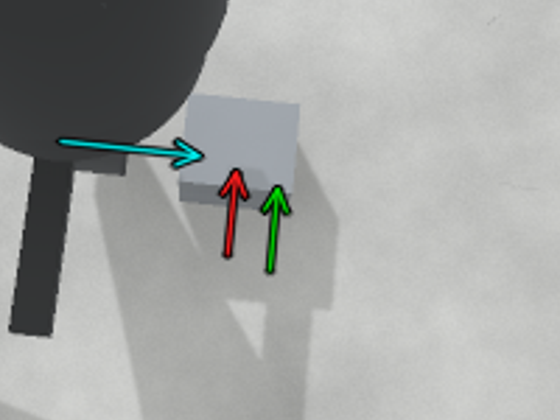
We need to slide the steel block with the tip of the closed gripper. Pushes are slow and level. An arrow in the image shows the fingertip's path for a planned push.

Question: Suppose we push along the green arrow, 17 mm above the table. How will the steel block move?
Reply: It slides, and turns counterclockwise by about 25° (seen from above).
